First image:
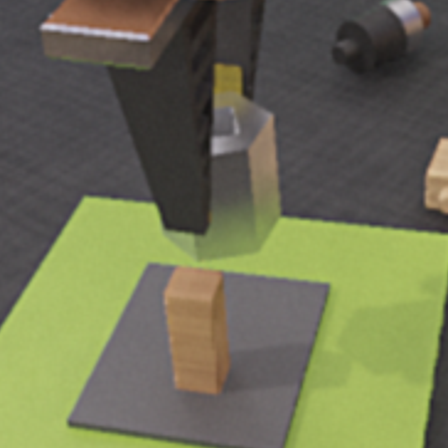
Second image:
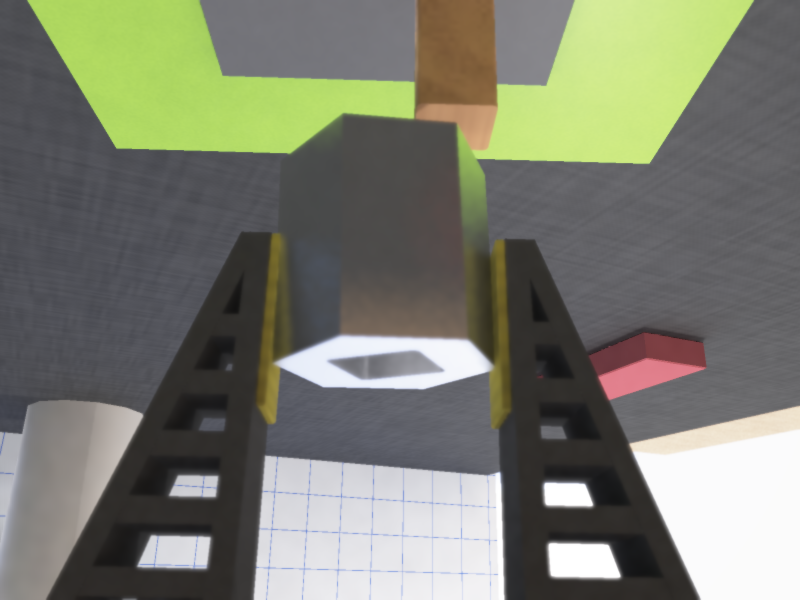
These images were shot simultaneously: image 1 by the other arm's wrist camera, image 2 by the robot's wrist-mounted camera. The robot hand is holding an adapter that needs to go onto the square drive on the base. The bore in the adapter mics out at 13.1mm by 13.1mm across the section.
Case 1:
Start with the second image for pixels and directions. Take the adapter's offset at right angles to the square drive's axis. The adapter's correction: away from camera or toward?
Away from the camera.
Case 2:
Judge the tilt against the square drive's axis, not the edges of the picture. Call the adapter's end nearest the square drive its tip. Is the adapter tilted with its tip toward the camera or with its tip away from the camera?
It's tilted 2° with its tip toward the camera.
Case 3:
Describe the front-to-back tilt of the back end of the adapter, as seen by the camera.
Leaning away from the camera
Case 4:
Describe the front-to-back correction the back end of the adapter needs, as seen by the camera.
Leaning toward the camera
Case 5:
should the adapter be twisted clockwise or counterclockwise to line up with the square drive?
clockwise
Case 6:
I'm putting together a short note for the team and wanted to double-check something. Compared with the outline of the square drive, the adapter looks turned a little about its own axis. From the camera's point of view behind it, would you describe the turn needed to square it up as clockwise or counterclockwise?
Clockwise
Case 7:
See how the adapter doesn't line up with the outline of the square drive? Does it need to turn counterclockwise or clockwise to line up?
clockwise
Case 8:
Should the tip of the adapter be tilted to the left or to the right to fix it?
The tip should be tilted to the right.
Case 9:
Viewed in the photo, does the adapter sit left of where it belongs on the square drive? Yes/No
Yes
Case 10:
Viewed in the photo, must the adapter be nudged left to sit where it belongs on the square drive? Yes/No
No
